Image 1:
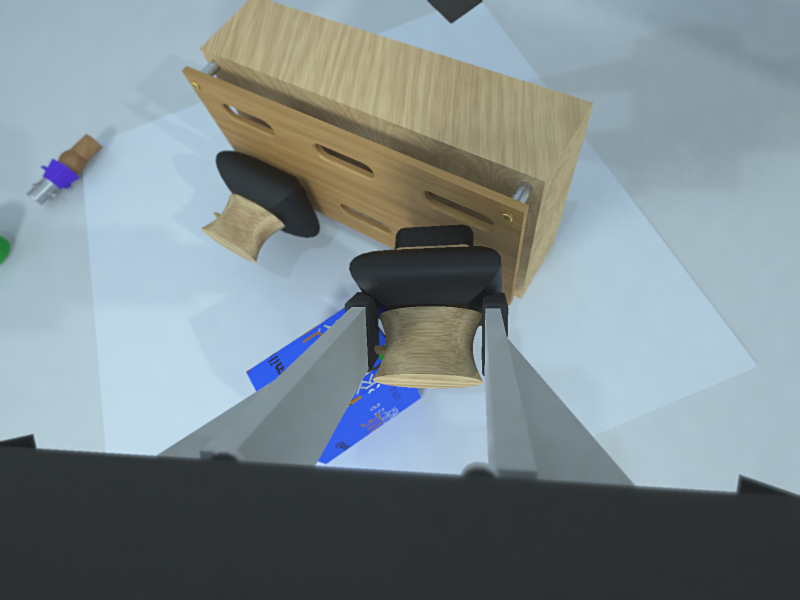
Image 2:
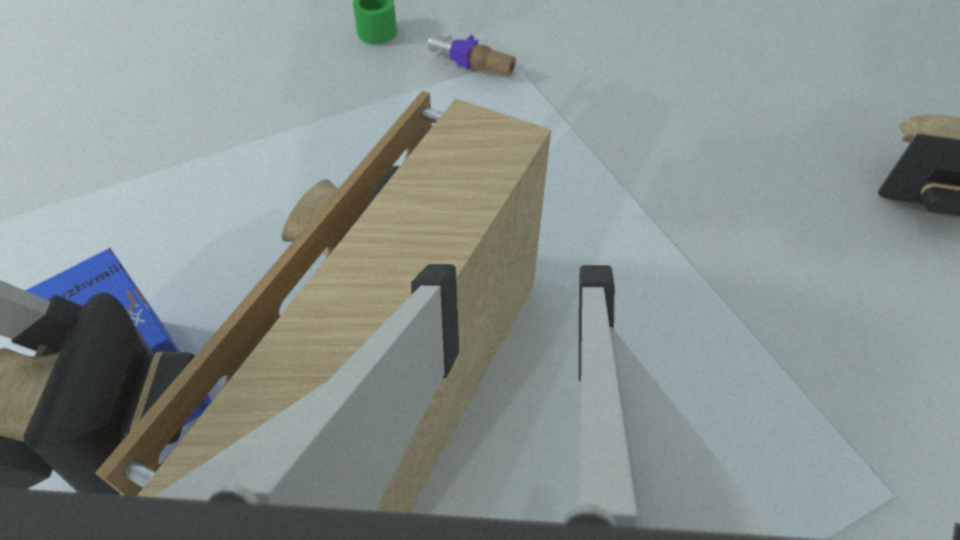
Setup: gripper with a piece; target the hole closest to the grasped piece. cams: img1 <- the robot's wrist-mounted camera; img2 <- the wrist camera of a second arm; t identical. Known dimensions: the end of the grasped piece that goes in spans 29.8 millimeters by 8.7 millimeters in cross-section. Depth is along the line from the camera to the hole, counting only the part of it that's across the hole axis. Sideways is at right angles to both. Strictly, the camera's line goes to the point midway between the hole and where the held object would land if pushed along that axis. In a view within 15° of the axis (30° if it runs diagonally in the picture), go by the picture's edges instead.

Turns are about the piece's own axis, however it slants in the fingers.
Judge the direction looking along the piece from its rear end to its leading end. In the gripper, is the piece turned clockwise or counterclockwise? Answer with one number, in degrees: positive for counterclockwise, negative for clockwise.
4.0
